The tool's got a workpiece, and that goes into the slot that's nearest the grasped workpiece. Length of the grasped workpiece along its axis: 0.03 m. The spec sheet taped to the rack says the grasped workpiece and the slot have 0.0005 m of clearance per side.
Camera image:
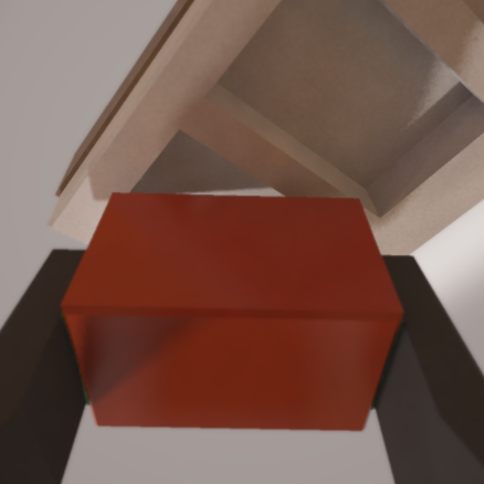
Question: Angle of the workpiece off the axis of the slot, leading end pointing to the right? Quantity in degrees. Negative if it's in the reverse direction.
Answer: 4

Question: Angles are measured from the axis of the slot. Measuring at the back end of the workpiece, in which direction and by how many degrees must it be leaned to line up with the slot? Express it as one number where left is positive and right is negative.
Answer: -4°
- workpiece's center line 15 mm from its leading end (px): (233, 306)

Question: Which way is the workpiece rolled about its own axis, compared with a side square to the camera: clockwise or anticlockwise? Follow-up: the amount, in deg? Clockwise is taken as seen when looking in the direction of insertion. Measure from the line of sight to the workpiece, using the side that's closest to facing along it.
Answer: 0°
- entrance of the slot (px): (230, 235)
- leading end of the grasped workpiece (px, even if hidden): (234, 251)

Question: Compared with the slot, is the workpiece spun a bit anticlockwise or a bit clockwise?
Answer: anticlockwise

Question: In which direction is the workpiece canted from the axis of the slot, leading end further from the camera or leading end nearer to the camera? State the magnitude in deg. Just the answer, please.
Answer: 3° further
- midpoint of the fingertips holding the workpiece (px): (233, 298)
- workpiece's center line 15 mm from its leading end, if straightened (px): (238, 308)
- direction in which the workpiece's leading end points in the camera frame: [0.00, -0.54, 0.84]
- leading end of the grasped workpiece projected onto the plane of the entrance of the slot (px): (233, 232)
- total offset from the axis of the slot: 1 mm
